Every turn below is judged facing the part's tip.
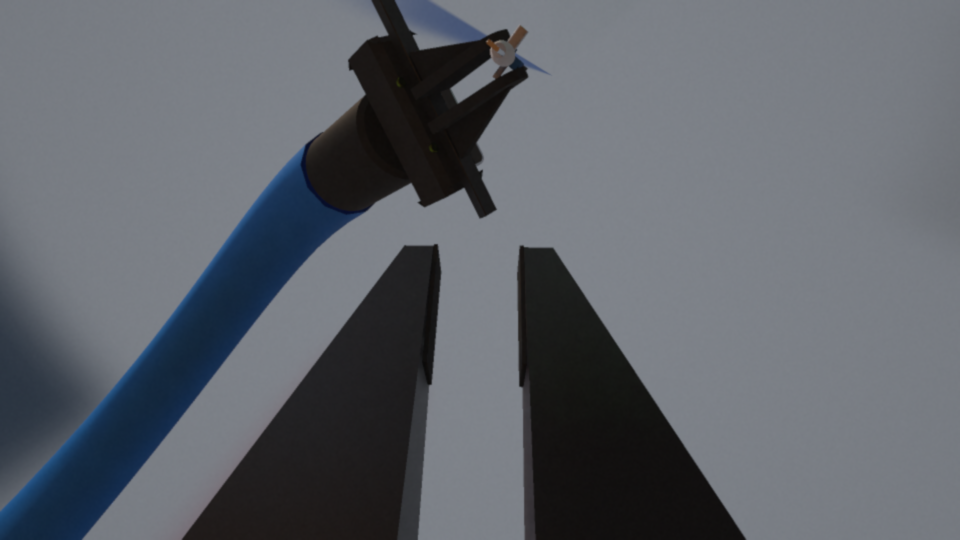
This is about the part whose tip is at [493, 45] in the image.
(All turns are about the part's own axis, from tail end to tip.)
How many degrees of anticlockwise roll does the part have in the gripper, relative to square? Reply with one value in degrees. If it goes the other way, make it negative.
25
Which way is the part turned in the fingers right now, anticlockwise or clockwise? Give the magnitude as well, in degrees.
anticlockwise, 25°
